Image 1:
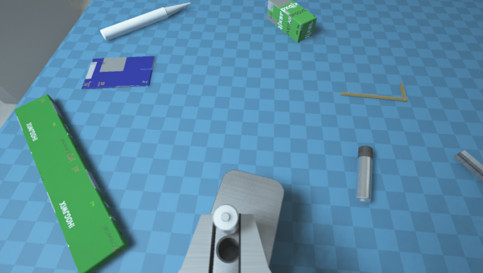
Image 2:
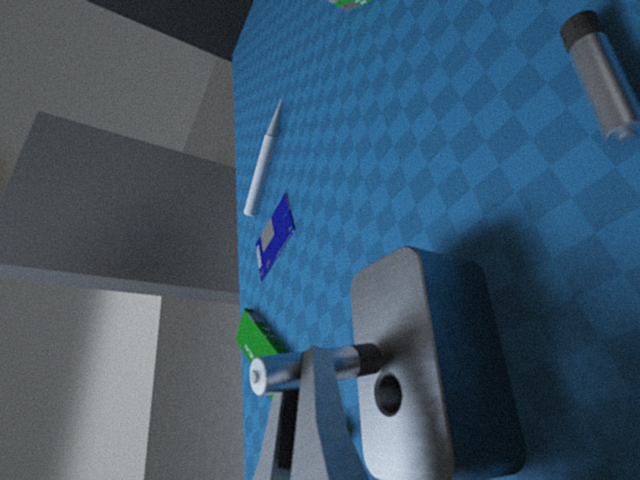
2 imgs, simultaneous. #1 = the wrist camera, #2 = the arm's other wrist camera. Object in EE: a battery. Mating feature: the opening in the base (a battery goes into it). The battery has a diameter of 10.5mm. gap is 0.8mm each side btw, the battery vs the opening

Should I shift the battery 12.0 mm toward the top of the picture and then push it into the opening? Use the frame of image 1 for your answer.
No. That move goes the wrong way. Tilt the battery's rear end 9° toward the top of the picture, pivoting on its leading end. Shift the battery 12.0 mm toward the bottom of the picture. Then push it straight in.
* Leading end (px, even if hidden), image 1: (230, 225)
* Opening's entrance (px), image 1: (228, 248)
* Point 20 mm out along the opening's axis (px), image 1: (226, 242)
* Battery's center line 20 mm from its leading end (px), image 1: (228, 222)
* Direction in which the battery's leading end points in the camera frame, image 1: [0.00, 0.39, 0.92]
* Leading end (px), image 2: (372, 358)
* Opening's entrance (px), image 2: (387, 393)
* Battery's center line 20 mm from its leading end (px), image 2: (326, 365)
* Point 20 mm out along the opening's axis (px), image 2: (337, 394)
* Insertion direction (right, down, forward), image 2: [0.85, 0.18, 0.49]
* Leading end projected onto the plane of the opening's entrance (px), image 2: (378, 358)
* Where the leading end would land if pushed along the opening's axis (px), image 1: (230, 226)
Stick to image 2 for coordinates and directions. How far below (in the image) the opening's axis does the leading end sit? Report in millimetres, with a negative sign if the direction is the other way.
-11.3
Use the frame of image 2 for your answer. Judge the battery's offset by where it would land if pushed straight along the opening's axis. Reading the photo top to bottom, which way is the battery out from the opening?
Toward the top
